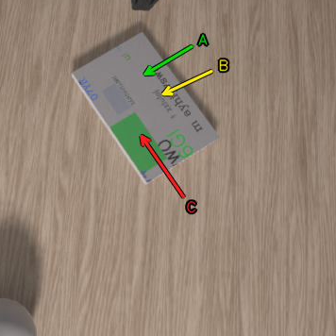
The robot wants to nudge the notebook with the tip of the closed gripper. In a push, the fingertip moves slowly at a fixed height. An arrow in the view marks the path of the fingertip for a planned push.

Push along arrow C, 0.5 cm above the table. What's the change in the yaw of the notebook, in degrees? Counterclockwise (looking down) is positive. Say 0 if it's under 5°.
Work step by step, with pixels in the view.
The push goes from [183, 196] to [141, 136].
In the view, it goes mostly up.
The center of mass is at [143, 106].
The push's line passes left of the center of mass.
Pushing up, left of the center of mass, turns it clockwise.
Answer: -13
